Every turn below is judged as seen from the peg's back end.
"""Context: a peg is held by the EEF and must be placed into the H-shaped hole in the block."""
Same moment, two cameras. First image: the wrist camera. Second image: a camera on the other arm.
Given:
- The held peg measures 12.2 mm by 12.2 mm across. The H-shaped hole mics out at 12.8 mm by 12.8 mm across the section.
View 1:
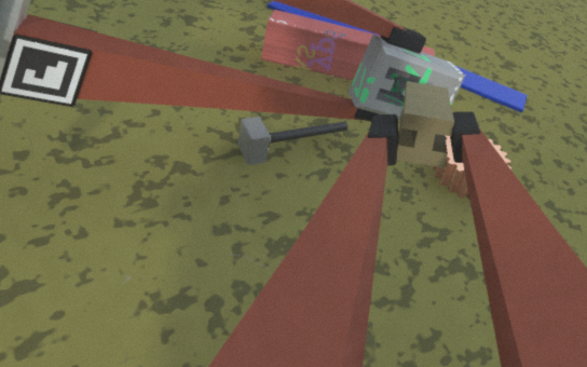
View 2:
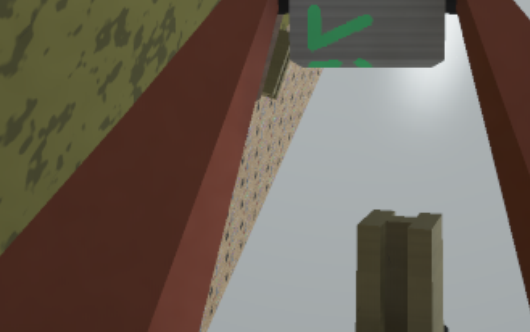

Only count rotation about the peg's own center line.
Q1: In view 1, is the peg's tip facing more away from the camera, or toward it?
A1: Away

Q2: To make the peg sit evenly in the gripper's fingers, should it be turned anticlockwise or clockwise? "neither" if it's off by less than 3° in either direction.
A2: Anticlockwise

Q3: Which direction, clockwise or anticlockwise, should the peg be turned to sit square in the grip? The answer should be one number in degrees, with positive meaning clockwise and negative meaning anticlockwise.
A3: -12
